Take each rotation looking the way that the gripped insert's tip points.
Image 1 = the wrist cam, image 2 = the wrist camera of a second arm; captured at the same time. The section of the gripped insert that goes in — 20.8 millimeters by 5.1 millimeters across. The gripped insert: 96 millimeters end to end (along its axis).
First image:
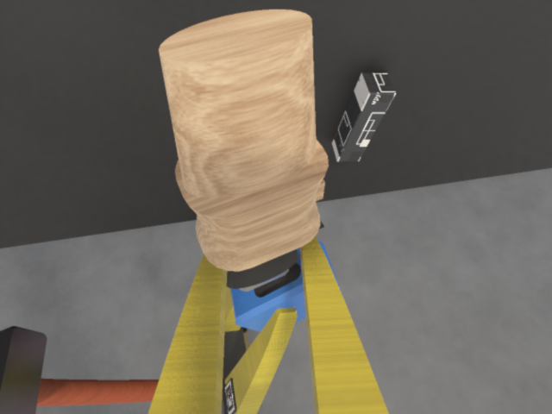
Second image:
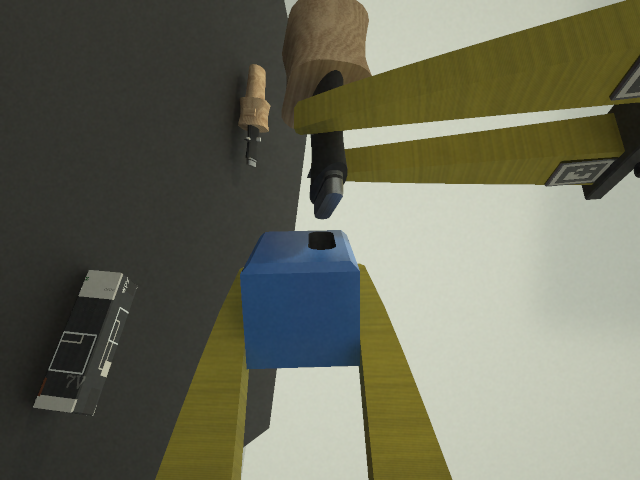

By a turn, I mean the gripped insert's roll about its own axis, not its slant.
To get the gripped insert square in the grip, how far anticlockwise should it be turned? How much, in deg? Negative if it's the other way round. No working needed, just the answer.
-22.7
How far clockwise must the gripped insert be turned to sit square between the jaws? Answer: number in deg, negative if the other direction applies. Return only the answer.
22.7
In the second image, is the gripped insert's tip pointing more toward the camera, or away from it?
toward
